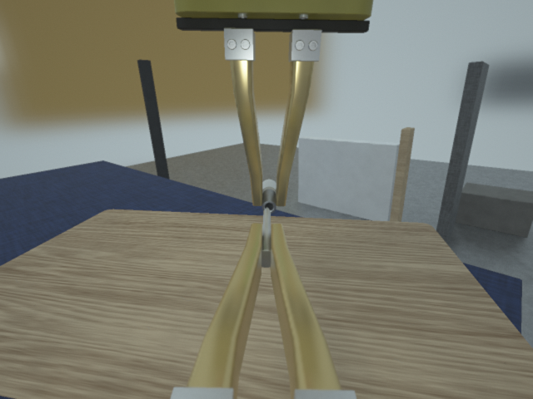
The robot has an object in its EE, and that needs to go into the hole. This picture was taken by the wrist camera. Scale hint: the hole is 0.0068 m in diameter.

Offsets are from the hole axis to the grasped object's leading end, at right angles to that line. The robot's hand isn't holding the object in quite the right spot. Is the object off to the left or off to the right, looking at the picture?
It's off to the left.
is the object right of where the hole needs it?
no
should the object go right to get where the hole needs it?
yes
